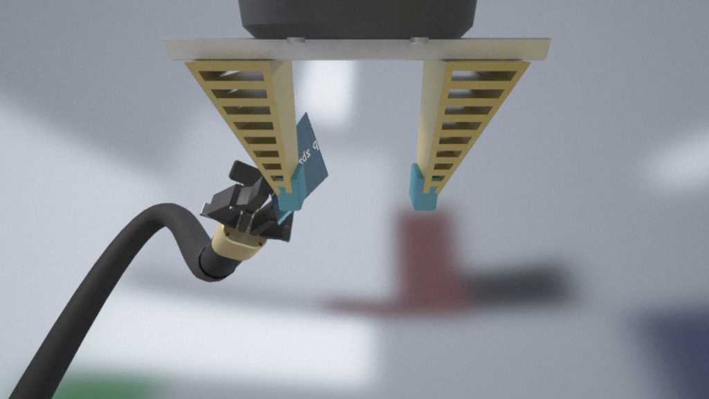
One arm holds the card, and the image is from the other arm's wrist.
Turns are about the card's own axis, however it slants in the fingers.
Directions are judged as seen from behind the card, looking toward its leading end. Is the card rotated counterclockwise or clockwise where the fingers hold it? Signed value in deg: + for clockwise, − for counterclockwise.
26
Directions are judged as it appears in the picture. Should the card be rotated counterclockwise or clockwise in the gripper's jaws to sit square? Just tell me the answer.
clockwise
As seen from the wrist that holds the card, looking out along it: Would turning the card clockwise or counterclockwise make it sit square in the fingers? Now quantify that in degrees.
counterclockwise, 26°
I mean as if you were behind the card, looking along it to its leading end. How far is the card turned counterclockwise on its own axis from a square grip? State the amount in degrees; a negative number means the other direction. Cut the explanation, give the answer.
-26
